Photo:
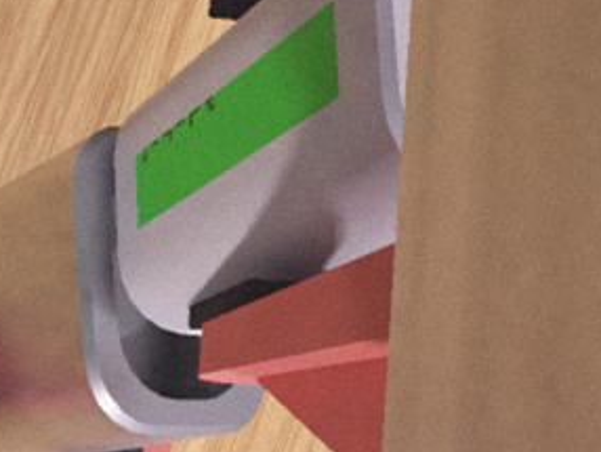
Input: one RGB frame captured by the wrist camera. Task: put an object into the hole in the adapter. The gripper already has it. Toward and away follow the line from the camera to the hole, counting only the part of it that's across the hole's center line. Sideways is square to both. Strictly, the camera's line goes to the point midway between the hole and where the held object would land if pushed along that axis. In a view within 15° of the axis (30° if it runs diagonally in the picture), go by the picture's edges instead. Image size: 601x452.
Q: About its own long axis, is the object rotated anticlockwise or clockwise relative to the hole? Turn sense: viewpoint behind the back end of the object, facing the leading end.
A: Clockwise
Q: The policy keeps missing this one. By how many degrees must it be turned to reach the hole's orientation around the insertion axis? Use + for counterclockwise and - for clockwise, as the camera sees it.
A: 4°
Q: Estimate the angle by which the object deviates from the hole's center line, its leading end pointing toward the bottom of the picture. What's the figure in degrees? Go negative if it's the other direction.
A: 6
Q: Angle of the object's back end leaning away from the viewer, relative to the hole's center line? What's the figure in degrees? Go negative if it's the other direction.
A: -8
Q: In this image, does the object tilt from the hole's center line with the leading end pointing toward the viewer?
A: No
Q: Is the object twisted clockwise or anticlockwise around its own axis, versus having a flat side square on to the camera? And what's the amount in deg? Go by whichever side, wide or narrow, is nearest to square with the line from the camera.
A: 33° clockwise
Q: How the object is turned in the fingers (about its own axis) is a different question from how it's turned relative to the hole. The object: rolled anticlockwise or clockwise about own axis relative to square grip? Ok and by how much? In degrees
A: 1° anticlockwise
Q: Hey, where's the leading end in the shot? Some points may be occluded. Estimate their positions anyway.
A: x=186, y=219
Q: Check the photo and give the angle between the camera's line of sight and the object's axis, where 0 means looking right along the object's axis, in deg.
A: 39
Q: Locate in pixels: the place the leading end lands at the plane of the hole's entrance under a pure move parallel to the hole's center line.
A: x=172, y=225
